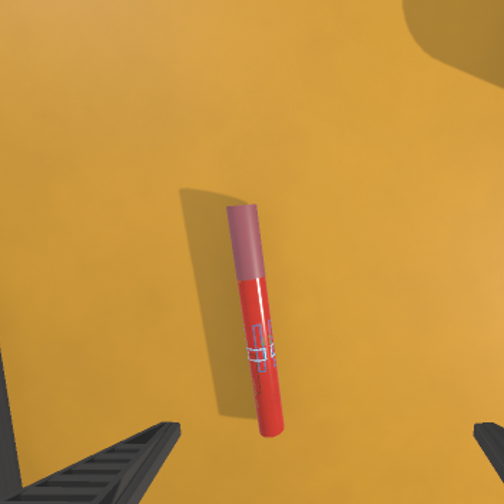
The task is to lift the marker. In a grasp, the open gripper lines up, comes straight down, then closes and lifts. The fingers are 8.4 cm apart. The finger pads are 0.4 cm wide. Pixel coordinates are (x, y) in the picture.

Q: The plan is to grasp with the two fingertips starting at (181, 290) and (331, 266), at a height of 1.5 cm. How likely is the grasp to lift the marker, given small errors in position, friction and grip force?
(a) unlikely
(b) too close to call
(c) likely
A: a
